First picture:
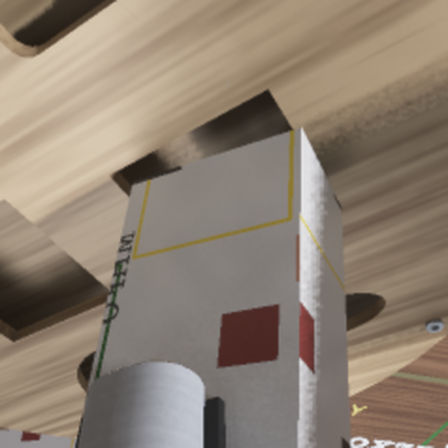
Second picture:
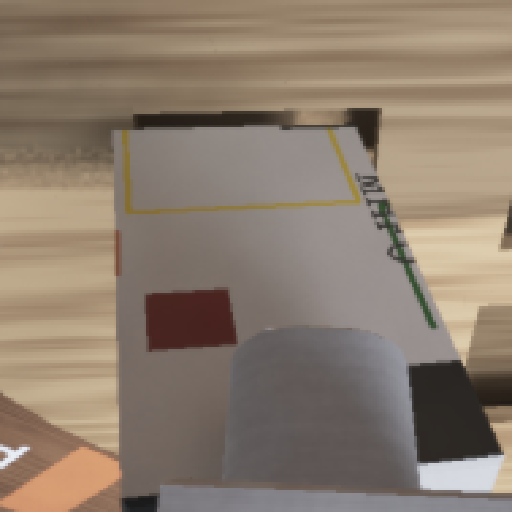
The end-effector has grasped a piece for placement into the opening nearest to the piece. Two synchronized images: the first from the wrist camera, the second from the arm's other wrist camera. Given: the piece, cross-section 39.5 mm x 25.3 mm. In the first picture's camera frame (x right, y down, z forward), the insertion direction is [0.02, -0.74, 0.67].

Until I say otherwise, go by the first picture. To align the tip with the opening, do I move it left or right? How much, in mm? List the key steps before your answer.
Tip at [238, 191], opening at [216, 178]
Gap along the axis ≈ 5.6 mm
Pushed straight in, it lands at [237, 175]
Its miss has a component of 21.0 px right
Scale that way ≈ 4.33 px/mm
Offset = 21.0 / 4.33 = 4.8 mm
=> left, 4.8 mm
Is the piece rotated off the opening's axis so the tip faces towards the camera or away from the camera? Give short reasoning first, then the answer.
If it were straight, the piece would be seen about 40° from end-on
It's seen about 49° from end-on
Its rear end leans 49 - 40 = 9° away from the camera, so its tip points towards the camera
=> towards
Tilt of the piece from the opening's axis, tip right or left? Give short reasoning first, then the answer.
Tip at [238, 191]
30 mm back along its center line: [227, 308]
If it were straight, that would be at [239, 294]
The difference has a component of 10.7 px left
At about 5.2 px/mm, that's 10.7 / 5.2 = 2.1 mm
Its rear end leans asin(2.1 / 30) = 4° that way, so its tip points right
=> right
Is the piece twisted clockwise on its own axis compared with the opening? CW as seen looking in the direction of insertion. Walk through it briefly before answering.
Across its tip, its midline runs from [166, 212] to [319, 168]
Matched to the opening, that would run from [170, 216] to [316, 163]
So it's rolled about 5° clockwise
=> yes
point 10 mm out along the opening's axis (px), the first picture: [216, 207]
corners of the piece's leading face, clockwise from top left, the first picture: [138, 179], [299, 128], [337, 203], [190, 240]
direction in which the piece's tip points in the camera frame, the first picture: [0.09, -0.84, 0.54]
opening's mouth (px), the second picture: [259, 173]
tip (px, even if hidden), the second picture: [233, 187]
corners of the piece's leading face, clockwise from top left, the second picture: [117, 131], [348, 125], [333, 235], [124, 247]
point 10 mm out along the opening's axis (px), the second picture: [260, 211]
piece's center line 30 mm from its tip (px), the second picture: [259, 307]
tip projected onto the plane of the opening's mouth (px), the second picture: [233, 166]
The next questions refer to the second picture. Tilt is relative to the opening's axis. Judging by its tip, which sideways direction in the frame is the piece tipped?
Left
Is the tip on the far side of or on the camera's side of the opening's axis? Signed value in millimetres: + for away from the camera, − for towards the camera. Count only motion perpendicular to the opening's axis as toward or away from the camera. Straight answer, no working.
-1.6
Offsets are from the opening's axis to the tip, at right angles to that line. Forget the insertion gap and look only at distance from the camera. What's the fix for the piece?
Move it away from the camera.
